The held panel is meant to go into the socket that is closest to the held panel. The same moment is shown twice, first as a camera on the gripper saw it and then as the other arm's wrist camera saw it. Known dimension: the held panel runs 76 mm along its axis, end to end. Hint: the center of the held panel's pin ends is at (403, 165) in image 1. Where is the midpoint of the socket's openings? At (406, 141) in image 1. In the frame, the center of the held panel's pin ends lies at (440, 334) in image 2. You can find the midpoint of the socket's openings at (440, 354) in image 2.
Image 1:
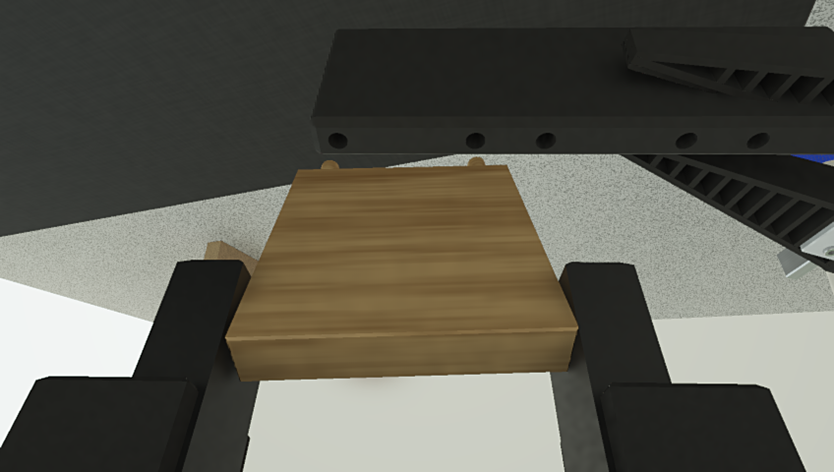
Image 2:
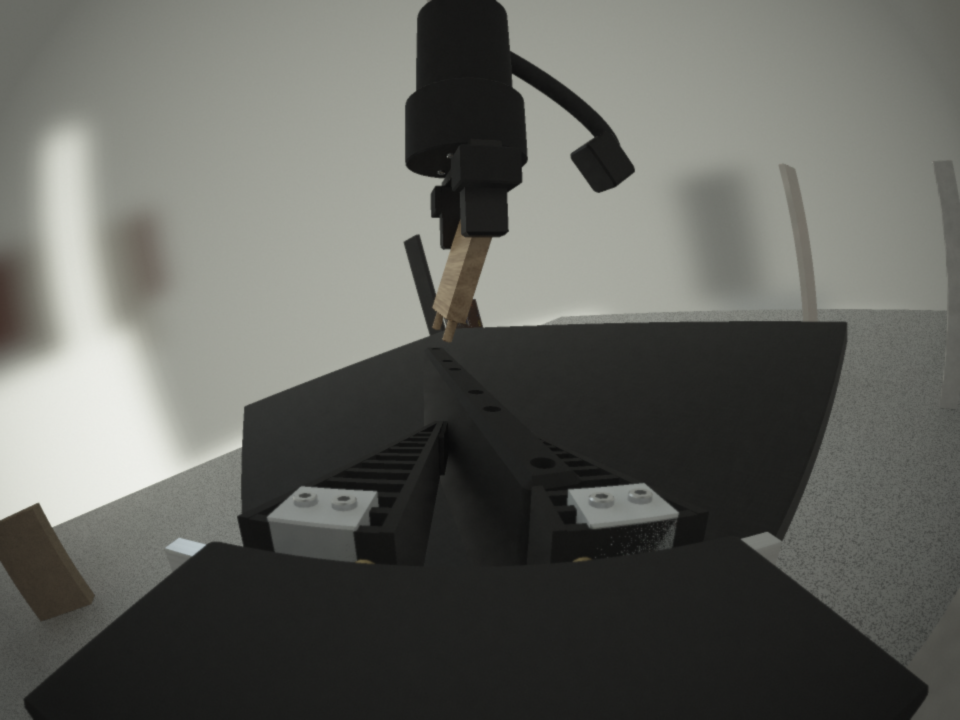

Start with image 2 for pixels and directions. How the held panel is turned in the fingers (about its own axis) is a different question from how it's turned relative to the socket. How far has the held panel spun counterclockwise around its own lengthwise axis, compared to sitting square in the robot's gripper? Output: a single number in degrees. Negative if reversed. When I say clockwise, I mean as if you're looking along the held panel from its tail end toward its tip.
0
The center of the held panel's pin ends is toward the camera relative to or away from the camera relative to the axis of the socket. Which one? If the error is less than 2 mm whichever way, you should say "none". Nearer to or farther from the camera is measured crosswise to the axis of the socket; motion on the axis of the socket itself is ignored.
none
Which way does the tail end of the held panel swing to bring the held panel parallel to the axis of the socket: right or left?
Left
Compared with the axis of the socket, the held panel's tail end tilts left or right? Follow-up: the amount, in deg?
Right, 16°
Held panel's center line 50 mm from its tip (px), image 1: (403, 264)
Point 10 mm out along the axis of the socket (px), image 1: (405, 161)
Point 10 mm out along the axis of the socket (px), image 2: (441, 338)
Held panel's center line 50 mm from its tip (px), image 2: (465, 255)
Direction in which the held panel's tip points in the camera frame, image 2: [-0.30, 0.94, 0.15]
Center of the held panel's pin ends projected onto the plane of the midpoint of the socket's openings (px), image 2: (440, 354)
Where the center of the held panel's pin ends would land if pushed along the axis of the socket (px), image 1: (404, 141)
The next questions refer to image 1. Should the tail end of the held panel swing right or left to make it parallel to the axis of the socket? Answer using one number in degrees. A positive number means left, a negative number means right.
1
